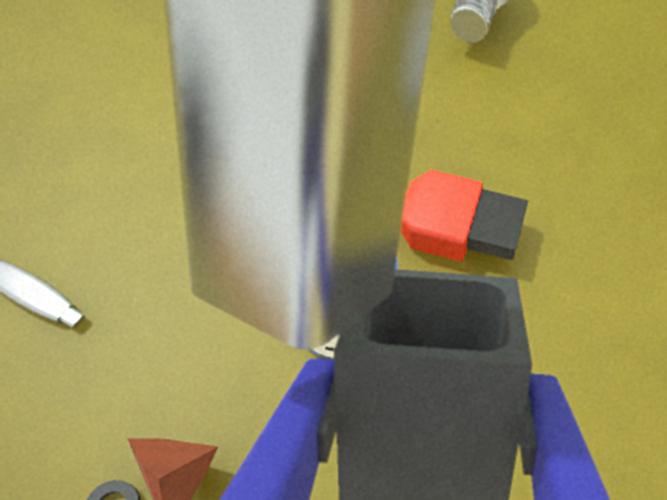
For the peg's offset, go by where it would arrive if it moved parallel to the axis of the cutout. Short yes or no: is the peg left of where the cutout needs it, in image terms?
Yes
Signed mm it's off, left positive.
22.4 mm
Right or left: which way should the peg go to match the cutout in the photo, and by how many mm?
Right, 22.4 mm
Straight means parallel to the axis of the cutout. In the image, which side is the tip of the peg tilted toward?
Left
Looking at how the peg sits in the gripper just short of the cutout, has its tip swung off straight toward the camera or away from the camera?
Its tip has swung 7° away from the camera.
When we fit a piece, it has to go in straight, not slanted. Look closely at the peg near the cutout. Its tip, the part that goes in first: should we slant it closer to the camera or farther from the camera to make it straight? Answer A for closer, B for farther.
A
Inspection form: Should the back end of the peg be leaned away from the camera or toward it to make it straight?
The back end should be leaned 7° away from the camera.
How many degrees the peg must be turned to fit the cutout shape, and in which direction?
27° counterclockwise
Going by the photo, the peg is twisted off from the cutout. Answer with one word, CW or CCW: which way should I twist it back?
CCW
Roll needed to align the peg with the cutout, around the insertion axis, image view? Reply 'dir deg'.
ccw 27
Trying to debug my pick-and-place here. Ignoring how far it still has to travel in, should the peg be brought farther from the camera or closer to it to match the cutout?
Farther
